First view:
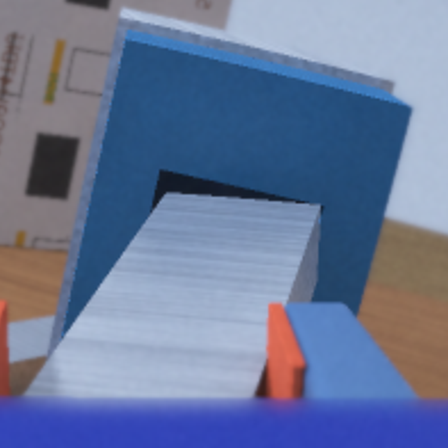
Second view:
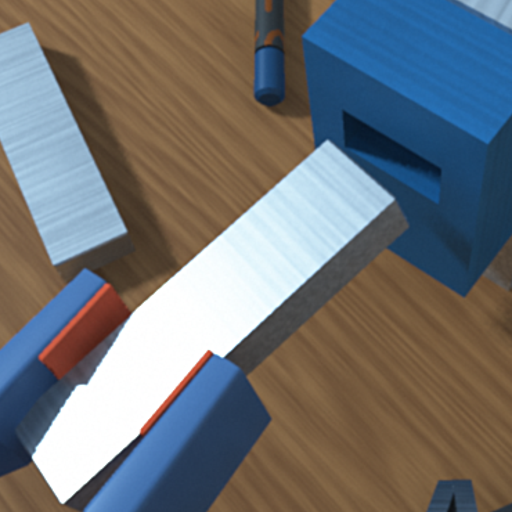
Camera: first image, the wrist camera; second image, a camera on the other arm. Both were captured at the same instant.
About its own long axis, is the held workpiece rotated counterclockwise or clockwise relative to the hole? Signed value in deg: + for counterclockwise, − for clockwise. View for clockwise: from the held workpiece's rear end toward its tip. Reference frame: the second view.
+12
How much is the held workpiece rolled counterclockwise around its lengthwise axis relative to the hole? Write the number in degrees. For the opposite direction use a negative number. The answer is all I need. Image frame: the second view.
+12
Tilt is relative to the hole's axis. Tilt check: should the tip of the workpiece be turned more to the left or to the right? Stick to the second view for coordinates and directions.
left
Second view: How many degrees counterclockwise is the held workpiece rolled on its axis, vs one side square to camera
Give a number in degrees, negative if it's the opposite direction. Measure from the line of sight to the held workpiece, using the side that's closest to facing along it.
+34
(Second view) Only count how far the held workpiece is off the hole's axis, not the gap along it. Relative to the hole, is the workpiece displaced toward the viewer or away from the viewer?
Toward the viewer
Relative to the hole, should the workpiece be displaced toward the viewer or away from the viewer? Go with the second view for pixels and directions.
Away from the viewer
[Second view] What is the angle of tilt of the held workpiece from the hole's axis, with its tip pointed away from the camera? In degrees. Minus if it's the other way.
-14
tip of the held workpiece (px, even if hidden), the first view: [242, 235]
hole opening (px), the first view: [231, 234]
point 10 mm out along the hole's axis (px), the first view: [237, 255]
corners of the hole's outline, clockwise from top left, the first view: [159, 169], [324, 206], [300, 298], [138, 263]
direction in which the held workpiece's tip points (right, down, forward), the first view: [0.23, -0.44, 0.87]
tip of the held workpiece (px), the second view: [370, 181]
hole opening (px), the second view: [390, 157]
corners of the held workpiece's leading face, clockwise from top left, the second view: [331, 140], [395, 197], [408, 222], [346, 166]
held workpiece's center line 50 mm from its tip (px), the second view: [133, 395]
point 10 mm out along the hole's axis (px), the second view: [354, 200]
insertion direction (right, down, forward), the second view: [0.60, -0.72, 0.36]
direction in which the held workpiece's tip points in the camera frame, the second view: [0.73, -0.67, 0.12]
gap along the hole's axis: 6.4 mm
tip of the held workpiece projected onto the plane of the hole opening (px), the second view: [393, 153]
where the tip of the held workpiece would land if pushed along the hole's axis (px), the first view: [238, 223]
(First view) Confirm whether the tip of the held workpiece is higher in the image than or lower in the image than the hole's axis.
higher
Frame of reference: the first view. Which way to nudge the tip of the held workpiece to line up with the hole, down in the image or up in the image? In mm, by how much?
down, 1.3 mm
